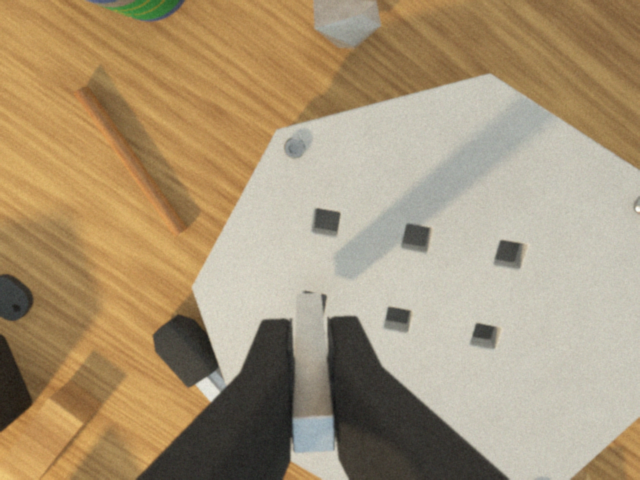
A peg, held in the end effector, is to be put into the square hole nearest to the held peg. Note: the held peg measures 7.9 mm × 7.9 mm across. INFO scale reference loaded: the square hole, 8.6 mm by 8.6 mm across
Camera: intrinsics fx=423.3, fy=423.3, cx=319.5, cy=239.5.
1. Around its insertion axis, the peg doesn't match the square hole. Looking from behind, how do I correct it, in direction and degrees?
Clockwise by 9.9°

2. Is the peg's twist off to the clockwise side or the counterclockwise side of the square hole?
counterclockwise

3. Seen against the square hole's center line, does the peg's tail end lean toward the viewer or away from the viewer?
Toward

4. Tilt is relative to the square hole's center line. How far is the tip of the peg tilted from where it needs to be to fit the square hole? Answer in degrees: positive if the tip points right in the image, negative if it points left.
-8.3°

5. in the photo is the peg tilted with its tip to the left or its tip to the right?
left

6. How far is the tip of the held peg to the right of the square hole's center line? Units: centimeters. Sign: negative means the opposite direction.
-0.13

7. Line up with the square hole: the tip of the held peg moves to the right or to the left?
Right

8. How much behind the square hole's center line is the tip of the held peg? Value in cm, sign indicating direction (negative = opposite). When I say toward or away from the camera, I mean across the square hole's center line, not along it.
-0.30

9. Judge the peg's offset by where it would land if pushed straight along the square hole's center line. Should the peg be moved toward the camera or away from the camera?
away from the camera

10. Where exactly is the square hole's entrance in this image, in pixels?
(313, 303)

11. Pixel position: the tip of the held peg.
(309, 304)

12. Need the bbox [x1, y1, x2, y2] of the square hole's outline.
[299, 290, 327, 317]

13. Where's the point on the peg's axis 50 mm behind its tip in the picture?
(312, 398)

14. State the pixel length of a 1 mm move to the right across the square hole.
2.9

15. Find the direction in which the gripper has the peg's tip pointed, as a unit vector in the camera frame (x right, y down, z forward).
[-0.04, -0.25, 0.97]

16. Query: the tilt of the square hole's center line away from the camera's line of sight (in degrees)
26.9°

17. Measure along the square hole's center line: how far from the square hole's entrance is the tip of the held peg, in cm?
0.72 cm

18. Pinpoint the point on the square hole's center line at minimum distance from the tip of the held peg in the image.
(310, 313)

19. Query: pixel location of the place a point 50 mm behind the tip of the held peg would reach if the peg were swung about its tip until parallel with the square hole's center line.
(274, 405)

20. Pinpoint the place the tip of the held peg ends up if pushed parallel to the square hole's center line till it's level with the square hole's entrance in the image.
(312, 295)
